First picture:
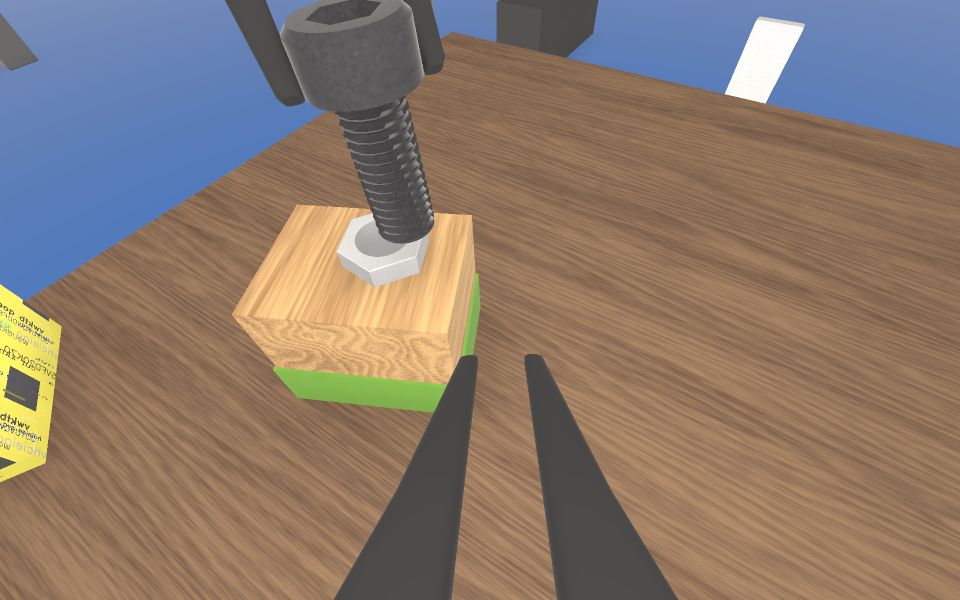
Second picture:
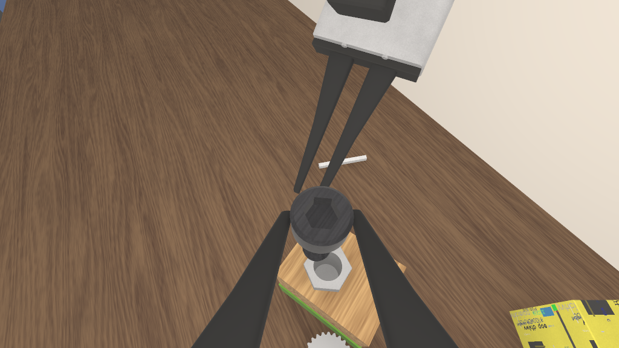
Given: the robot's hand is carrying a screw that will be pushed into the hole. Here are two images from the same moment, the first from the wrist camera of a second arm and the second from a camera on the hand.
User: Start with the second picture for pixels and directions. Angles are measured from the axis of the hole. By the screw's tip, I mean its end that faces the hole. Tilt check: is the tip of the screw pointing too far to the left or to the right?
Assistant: left
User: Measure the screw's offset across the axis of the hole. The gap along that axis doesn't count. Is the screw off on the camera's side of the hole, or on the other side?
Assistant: the other side
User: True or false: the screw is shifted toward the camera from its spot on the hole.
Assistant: False
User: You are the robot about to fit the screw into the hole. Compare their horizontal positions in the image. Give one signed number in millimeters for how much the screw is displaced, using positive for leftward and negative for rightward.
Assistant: +8.9 mm
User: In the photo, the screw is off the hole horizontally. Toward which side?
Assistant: The left side
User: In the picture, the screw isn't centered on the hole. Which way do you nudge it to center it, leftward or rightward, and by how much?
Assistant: Rightward, 8.9 mm
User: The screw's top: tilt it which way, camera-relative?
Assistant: Away from the camera.
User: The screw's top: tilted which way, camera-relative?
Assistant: Toward the camera.
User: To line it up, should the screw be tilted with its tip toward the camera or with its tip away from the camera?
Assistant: Tilt it 4° with its tip toward the camera.
